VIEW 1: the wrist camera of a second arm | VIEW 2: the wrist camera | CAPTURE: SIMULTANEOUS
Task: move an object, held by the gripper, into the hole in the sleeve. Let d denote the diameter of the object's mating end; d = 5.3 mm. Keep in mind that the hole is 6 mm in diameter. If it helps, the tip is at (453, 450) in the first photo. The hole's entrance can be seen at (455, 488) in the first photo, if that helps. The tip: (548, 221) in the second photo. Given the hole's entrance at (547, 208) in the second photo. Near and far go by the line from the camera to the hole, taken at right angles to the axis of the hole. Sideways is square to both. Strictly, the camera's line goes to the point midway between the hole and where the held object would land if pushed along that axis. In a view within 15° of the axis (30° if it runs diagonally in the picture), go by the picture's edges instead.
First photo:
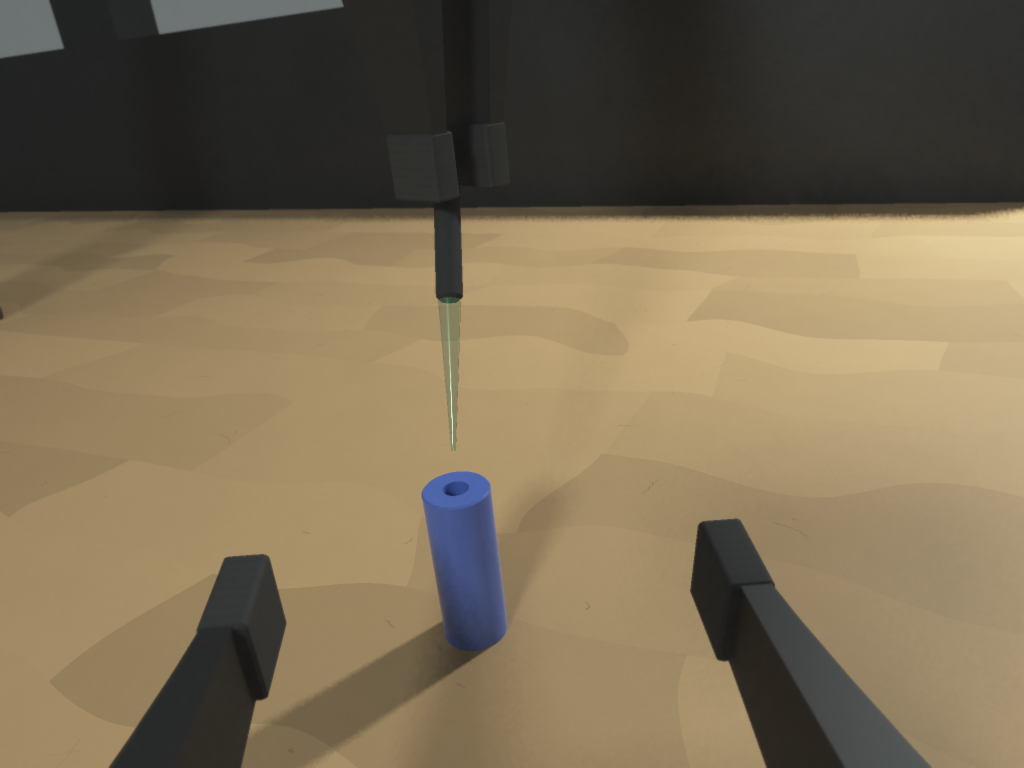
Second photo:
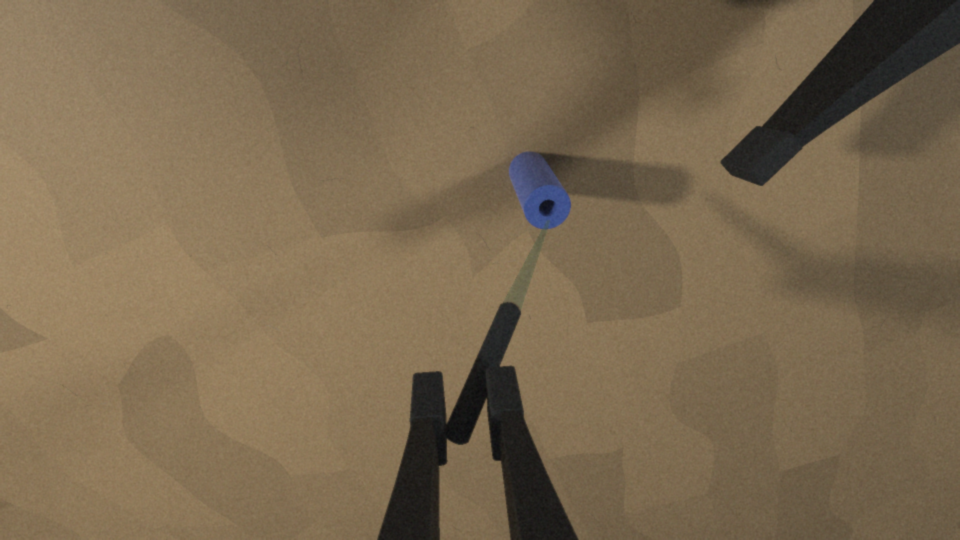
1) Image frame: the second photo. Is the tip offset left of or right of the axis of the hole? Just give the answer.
Left
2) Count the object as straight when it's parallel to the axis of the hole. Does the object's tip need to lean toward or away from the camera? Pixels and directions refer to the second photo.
It needs to lean away from the camera.
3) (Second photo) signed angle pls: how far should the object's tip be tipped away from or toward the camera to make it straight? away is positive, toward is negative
+8°
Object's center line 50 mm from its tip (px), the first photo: (447, 238)
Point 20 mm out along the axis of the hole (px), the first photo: (444, 409)
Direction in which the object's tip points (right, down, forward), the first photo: [0.04, 0.98, -0.18]
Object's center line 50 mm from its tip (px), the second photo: (491, 353)
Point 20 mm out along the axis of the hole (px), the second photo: (561, 233)
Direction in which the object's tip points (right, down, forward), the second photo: [0.37, -0.74, 0.56]
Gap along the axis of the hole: 9 mm
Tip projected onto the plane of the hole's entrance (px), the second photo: (543, 210)
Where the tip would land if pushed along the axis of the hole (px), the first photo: (458, 484)
